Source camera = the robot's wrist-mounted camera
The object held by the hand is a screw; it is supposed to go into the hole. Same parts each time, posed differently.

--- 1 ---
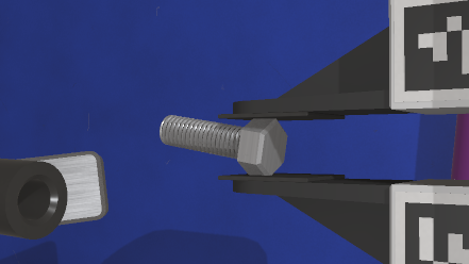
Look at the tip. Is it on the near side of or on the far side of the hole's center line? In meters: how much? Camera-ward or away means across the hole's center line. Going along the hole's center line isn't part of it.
0.0200 m to the far side
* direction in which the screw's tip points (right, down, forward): [-0.84, -0.15, 0.52]
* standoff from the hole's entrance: 0.0118 m

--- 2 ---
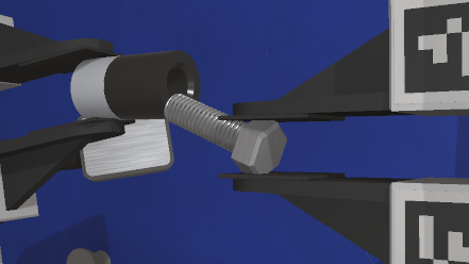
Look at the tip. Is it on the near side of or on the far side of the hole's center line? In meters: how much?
0.0051 m to the near side
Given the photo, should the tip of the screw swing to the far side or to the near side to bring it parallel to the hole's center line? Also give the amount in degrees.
5 degrees to the near side
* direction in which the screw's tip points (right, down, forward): [-0.76, -0.36, 0.54]
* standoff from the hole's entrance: 0.0020 m

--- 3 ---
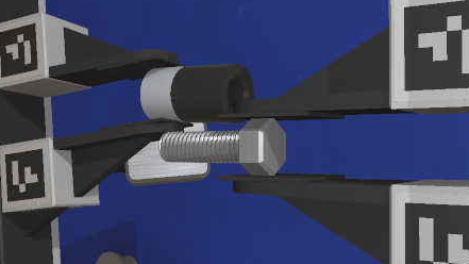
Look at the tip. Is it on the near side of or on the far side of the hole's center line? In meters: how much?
0.0278 m to the near side
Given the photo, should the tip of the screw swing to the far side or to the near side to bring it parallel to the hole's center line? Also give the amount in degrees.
2 degrees to the far side
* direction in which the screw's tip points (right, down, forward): [-0.85, 0.01, 0.53]
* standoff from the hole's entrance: 0.0024 m

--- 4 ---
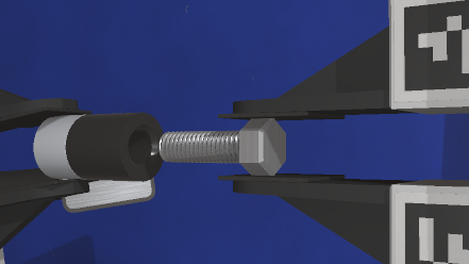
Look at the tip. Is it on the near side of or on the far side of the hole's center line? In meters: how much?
0.0000 m
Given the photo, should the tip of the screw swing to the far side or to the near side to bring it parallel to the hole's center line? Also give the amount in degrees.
0 degrees
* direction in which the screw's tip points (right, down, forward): [-0.85, 0.01, 0.53]
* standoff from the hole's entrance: 0.0060 m

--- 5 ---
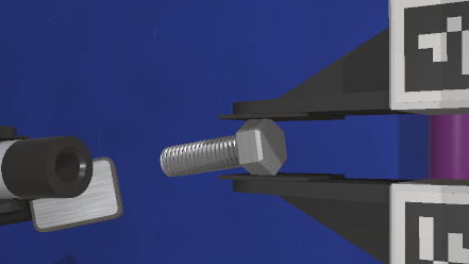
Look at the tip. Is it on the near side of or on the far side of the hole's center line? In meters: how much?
0.0015 m to the near side
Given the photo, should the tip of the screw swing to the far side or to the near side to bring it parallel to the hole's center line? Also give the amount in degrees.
1 degree to the near side
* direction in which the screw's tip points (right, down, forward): [-0.83, 0.15, 0.54]
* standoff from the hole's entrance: 0.0290 m

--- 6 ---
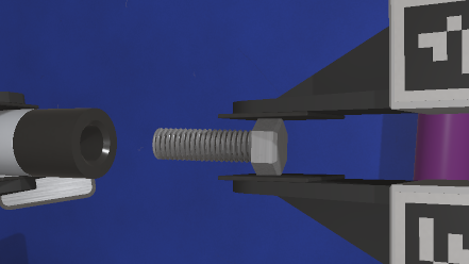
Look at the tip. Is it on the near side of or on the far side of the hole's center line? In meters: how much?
0.0017 m to the far side
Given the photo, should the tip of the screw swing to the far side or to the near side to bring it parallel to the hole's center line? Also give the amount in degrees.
10 degrees to the far side
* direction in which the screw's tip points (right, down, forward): [-0.96, -0.02, 0.28]
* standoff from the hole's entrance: 0.0133 m

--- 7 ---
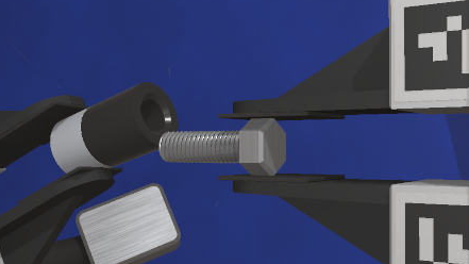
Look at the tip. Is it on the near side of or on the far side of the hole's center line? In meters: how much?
0.0050 m to the near side
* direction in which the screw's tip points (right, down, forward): [-0.85, 0.01, 0.53]
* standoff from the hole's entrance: 0.0033 m

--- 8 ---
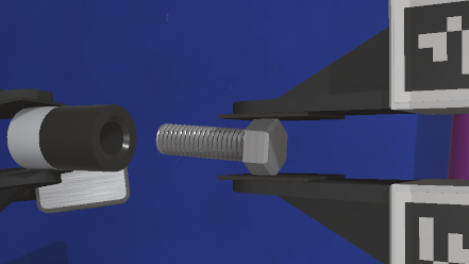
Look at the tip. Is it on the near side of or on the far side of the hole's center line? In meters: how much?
0.0014 m to the near side
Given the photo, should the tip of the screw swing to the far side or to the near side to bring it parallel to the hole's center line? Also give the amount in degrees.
4 degrees to the far side
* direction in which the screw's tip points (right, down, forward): [-0.90, -0.06, 0.44]
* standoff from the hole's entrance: 0.0133 m
